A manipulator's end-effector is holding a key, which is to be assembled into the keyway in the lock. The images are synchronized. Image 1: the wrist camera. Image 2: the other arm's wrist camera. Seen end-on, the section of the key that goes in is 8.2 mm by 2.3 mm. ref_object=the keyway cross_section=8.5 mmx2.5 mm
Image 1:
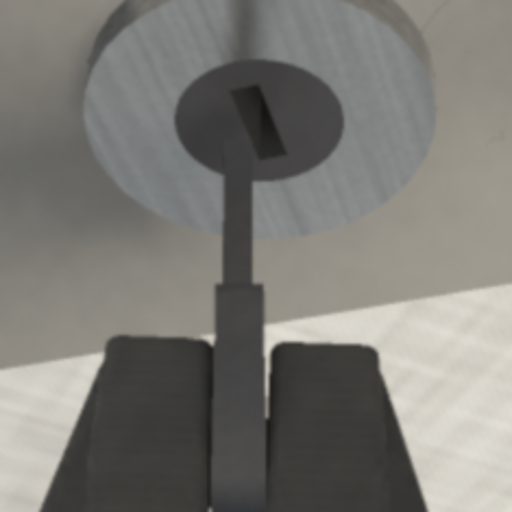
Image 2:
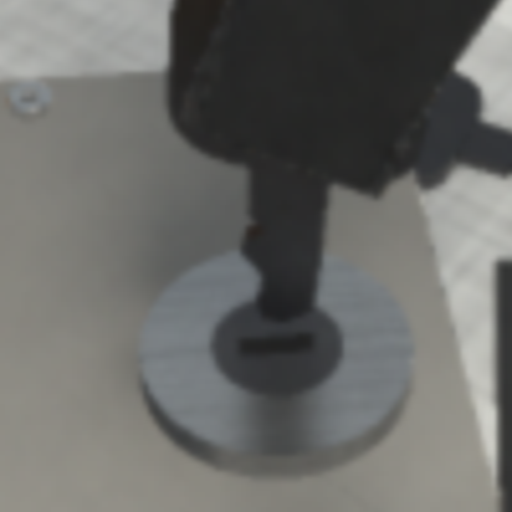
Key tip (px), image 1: (237, 152)
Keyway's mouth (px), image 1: (259, 122)
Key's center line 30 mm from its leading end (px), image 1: (235, 443)
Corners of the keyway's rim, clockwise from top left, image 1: (229, 89), (258, 83), (287, 154), (259, 160)
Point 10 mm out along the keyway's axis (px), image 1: (256, 211)
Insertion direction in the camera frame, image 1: [0.04, -0.78, 0.62]
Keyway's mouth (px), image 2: (277, 345)
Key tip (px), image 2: (275, 313)
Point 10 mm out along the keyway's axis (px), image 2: (279, 279)
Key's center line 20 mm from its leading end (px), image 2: (289, 181)
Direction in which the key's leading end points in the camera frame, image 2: [-0.10, 0.77, 0.63]
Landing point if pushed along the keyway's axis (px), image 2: (275, 332)
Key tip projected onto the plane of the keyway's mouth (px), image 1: (238, 127)

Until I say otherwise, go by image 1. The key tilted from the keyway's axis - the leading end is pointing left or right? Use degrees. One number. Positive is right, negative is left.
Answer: -1

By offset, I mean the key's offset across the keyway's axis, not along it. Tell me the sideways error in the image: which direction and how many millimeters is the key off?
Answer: Left, 2 mm

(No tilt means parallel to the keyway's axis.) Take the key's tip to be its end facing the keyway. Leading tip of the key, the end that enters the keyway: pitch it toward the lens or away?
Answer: Toward the lens

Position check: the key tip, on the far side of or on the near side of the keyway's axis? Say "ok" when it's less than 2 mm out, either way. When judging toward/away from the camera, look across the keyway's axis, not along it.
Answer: ok

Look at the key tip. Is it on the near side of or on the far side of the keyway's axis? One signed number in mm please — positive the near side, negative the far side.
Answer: -1

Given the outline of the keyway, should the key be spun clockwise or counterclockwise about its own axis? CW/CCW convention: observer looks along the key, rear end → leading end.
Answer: Counterclockwise

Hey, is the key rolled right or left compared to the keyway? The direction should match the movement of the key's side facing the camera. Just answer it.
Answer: Right

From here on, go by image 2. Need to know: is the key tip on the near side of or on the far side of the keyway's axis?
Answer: Far side

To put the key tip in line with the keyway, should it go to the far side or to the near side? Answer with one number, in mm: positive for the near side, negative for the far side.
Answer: 2
